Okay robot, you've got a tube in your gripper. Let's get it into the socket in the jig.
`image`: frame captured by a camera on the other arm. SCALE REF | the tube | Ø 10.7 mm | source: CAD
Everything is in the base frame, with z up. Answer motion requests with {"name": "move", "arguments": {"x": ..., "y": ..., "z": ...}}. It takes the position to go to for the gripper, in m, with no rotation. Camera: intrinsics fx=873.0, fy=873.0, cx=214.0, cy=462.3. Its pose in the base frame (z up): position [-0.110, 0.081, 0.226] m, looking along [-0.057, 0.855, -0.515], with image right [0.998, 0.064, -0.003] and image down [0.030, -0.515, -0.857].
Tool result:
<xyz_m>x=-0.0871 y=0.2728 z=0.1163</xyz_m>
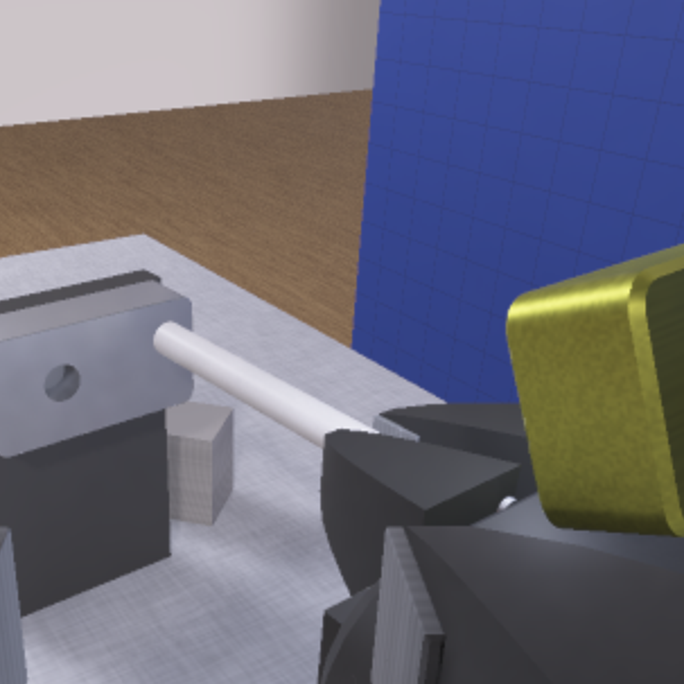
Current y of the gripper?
0.2728

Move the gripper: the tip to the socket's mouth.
{"name": "move", "arguments": {"x": -0.1207, "y": 0.2656, "z": 0.1030}}

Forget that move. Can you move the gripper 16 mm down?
{"name": "move", "arguments": {"x": -0.0871, "y": 0.2728, "z": 0.1003}}
